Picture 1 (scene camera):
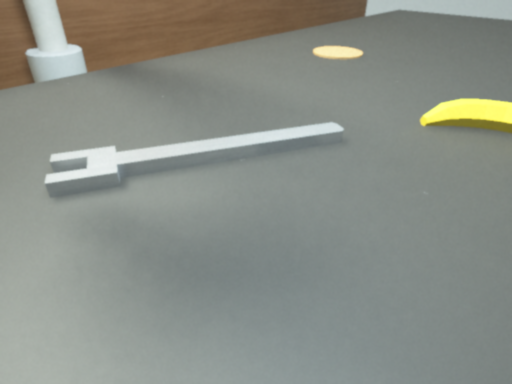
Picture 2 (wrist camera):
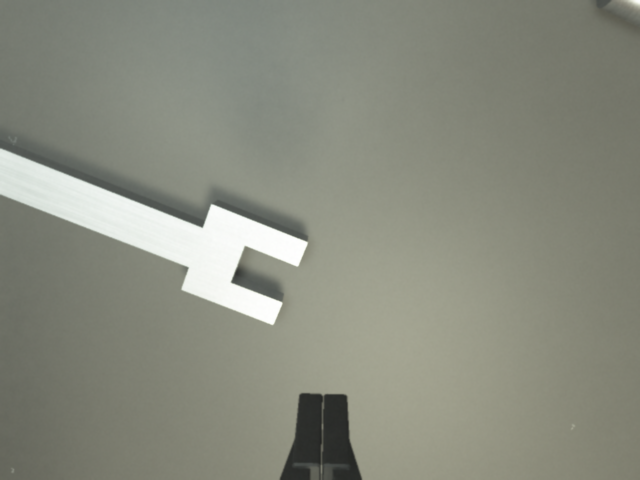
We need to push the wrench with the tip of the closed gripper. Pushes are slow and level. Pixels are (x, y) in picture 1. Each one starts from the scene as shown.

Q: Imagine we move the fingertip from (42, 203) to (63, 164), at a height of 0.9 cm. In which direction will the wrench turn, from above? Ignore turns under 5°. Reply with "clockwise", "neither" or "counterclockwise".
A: clockwise

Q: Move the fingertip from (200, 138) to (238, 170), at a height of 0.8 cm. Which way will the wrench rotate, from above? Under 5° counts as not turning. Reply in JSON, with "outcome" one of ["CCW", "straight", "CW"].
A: {"outcome": "CW"}

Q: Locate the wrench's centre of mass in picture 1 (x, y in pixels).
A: (198, 152)

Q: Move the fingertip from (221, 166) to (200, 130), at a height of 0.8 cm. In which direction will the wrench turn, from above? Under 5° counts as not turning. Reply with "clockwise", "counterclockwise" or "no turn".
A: counterclockwise

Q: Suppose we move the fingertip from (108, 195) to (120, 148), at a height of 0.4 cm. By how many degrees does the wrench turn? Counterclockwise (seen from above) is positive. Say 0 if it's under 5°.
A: -26

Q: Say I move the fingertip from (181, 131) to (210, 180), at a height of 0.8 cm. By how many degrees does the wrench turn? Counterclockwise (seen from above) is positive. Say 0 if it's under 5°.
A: 21
